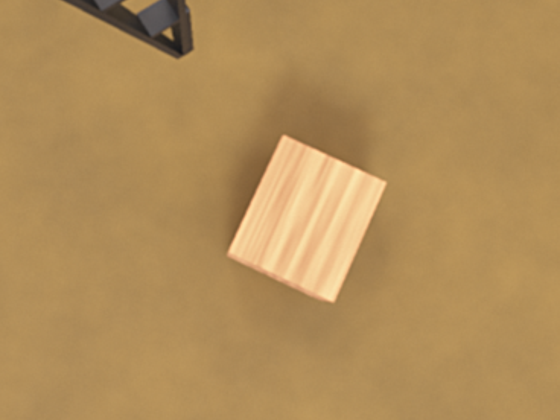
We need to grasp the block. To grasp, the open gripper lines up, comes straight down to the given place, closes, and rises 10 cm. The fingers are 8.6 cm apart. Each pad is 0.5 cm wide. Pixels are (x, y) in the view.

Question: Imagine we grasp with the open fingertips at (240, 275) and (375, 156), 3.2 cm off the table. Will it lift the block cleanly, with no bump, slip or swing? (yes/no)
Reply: yes
